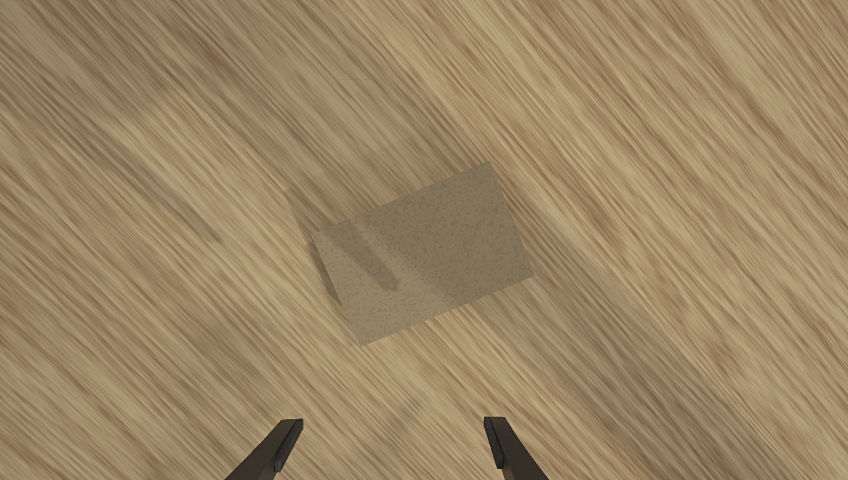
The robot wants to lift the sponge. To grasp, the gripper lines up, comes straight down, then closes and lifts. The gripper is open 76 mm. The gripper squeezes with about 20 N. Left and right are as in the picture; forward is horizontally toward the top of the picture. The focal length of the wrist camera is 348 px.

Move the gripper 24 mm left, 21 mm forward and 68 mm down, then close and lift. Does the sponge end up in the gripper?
No.

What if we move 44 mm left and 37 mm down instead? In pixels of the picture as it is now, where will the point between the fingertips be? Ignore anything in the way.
(315, 380)

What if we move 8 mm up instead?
(392, 433)

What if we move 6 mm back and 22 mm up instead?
(390, 473)

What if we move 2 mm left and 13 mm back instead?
(389, 451)
